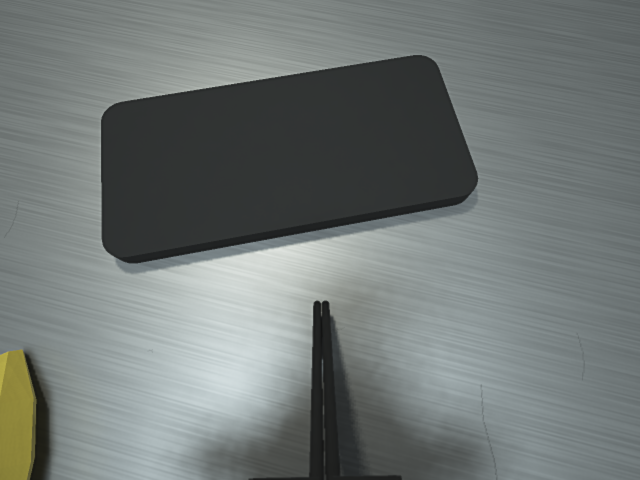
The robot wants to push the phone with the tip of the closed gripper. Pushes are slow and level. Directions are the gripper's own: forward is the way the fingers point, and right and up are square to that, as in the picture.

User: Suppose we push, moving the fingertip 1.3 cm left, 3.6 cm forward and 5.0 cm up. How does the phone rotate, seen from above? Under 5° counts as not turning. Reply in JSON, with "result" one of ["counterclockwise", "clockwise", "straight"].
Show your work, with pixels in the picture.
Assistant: The push goes from (321, 318) to (290, 180).
In the picture, it goes mostly up.
The center of mass is at (284, 152).
The push's line passes through the center of mass.
Pushing up, through the center of mass, slides it with almost no turn.
Answer: {"result": "straight"}
